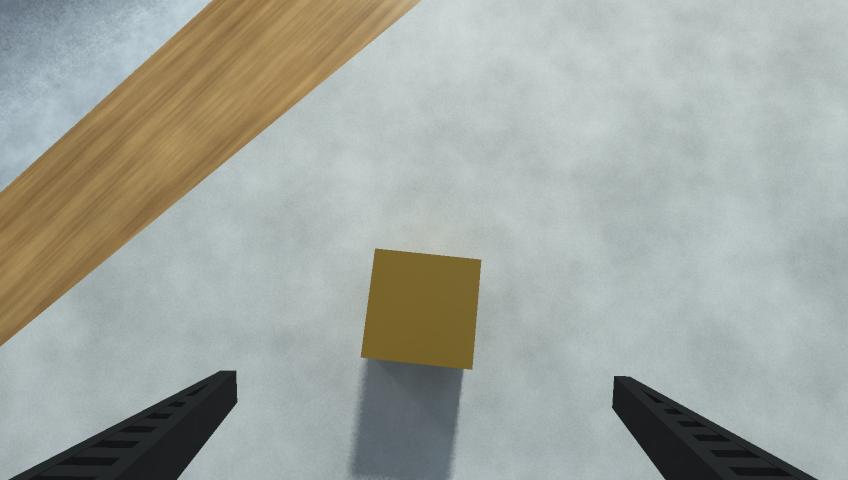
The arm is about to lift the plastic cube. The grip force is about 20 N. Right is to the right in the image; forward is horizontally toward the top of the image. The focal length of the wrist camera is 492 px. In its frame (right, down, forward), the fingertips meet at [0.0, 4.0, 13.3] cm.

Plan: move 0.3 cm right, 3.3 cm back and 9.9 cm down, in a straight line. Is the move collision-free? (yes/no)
yes

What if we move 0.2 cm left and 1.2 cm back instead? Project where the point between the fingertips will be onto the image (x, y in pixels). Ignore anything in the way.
[416, 436]

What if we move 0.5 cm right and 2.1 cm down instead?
[440, 384]
